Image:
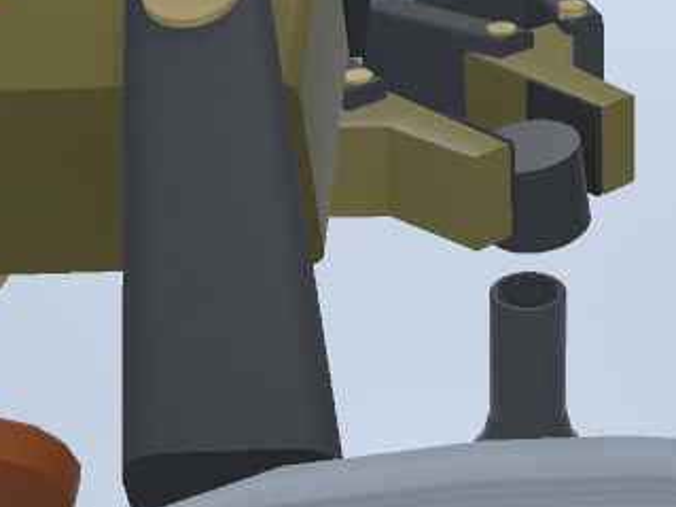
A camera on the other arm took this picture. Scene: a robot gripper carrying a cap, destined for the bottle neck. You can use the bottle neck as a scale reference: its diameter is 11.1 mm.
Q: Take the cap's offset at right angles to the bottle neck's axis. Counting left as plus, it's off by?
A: -1.6 mm
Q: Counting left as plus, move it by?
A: 1.6 mm
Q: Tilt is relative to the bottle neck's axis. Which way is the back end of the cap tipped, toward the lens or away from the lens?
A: Toward the lens
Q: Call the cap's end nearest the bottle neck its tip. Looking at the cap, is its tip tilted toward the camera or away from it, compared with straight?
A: away
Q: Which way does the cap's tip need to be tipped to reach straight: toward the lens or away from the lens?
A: Toward the lens, by 2°.
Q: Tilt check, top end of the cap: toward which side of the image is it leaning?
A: Left
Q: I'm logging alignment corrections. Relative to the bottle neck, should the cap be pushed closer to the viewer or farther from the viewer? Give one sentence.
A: It should be pushed closer to the viewer.
